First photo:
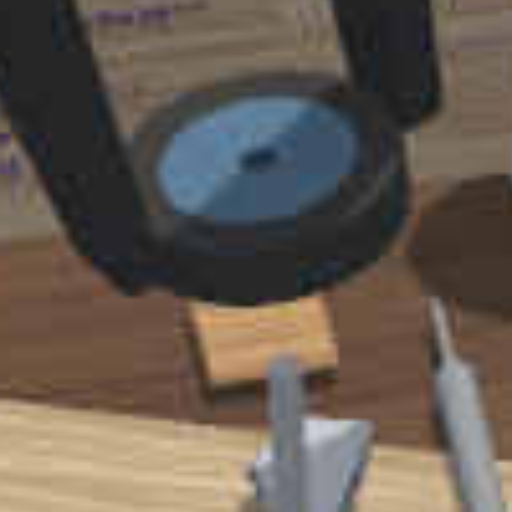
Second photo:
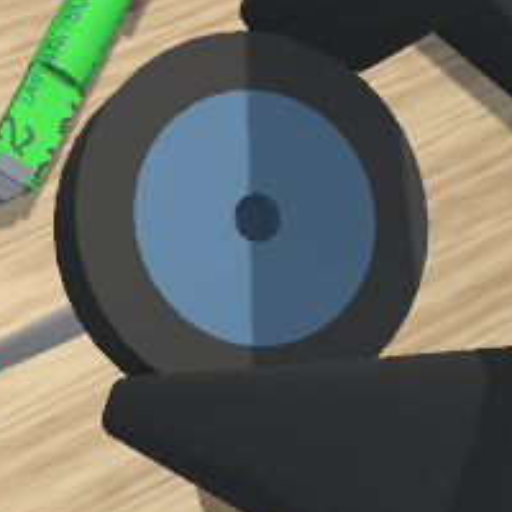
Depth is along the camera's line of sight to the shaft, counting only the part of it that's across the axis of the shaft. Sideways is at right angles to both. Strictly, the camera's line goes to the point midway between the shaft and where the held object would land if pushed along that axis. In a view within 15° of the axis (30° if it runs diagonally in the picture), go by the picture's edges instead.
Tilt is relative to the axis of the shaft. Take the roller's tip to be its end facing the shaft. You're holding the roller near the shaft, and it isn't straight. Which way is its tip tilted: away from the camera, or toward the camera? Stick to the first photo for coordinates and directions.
toward

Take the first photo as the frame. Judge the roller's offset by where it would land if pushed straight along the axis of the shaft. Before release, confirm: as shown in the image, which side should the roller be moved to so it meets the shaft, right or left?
Right

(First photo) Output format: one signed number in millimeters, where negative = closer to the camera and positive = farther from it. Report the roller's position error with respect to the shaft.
1.5

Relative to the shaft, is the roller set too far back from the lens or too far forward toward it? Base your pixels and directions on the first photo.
Too far back from the lens, 1.5 mm.

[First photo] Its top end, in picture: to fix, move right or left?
right
